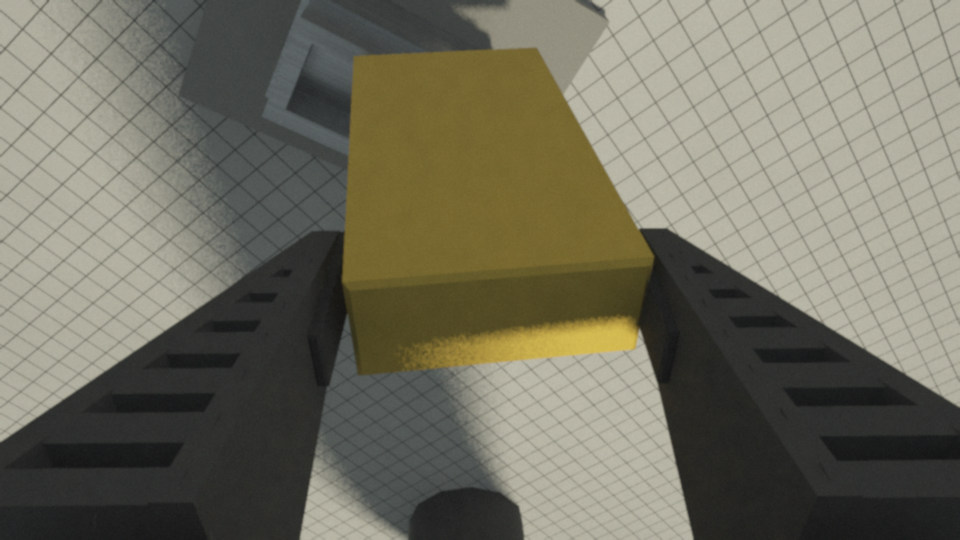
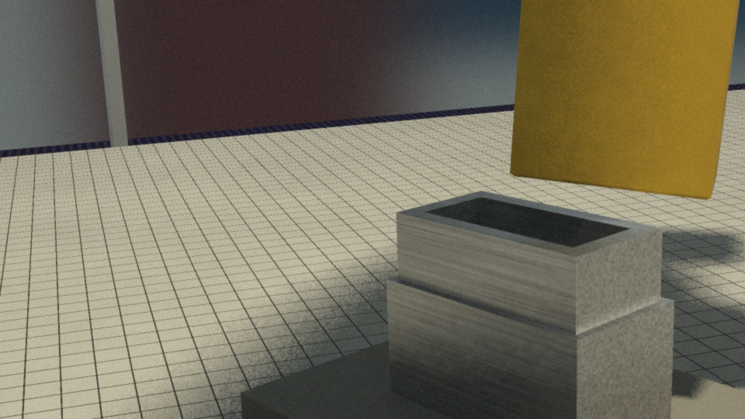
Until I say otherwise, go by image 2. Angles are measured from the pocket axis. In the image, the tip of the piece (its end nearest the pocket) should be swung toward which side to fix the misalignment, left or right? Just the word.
right
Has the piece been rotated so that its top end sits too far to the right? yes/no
yes
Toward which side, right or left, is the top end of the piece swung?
right
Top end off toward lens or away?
toward
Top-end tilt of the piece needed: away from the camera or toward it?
The top end needs tilting 3° away from the camera.
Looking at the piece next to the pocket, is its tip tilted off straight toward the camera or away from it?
Its tip is tilted off away from the camera.
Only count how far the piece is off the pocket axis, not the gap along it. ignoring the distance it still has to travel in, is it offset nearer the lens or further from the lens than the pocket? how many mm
further from the lens, 7 mm
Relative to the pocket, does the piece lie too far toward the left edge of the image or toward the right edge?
It lies too far toward the right edge.
